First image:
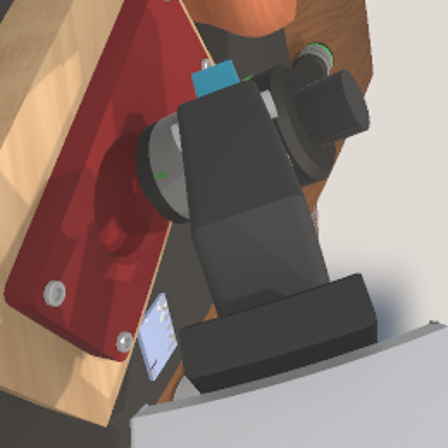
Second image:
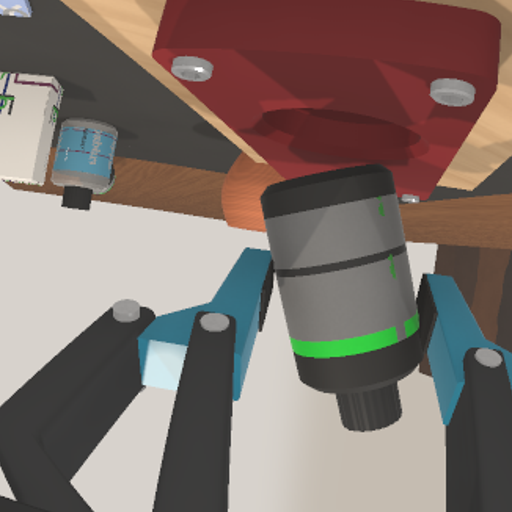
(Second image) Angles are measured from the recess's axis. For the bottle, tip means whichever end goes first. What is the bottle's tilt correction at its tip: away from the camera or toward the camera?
The tip needs 6.4° away from the camera.
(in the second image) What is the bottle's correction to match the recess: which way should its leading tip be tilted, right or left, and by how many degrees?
Right, 19.5 degrees
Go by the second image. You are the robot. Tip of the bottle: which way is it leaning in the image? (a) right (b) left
b
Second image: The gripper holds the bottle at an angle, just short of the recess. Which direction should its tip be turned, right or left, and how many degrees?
Right, 19.5 degrees
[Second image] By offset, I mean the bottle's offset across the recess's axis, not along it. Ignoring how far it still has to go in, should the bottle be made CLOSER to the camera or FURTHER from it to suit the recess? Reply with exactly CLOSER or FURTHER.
CLOSER
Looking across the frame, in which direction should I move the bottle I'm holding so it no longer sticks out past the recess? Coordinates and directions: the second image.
To the right.
